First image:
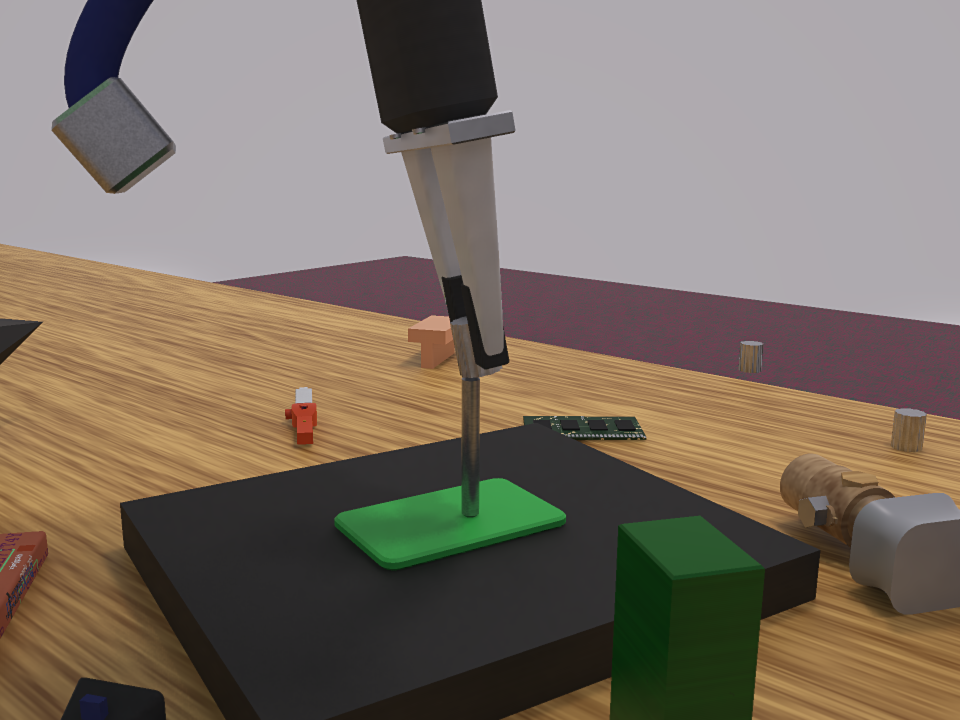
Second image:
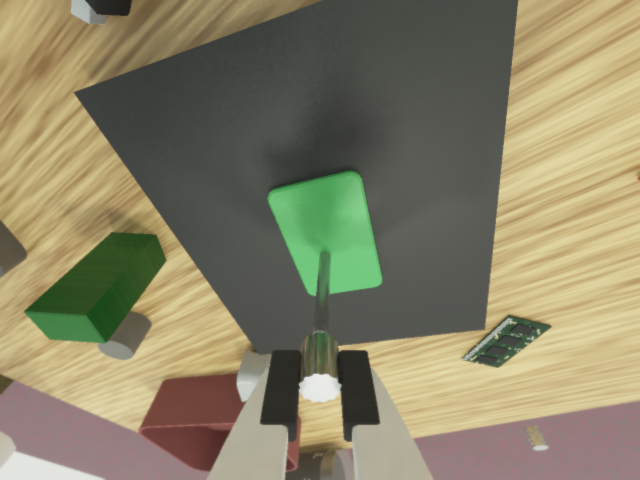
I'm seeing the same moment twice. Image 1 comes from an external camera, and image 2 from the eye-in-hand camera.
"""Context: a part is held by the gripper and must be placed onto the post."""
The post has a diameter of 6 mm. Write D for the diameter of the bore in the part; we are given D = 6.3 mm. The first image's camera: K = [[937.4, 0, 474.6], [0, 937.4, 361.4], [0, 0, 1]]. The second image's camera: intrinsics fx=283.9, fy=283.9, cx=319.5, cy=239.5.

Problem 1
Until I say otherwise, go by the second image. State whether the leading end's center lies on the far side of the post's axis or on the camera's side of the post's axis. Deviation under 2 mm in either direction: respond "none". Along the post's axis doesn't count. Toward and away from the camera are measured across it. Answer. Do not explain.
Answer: far side

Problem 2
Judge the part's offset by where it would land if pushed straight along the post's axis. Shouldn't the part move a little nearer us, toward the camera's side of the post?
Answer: Yes

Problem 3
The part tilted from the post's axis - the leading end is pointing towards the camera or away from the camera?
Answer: away

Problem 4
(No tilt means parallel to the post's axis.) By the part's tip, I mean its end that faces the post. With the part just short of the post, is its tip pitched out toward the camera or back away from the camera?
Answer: Back away from the camera
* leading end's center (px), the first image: (481, 371)
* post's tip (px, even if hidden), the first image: (470, 376)
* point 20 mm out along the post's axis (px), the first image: (471, 316)
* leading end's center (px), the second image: (320, 345)
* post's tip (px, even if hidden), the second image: (320, 337)
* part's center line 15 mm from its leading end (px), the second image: (320, 380)
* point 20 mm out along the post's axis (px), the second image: (317, 391)
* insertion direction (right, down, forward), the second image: [0.05, -0.60, 0.80]
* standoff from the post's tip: 1.4 mm
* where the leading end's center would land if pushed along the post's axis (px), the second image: (320, 342)
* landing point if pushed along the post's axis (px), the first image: (481, 375)
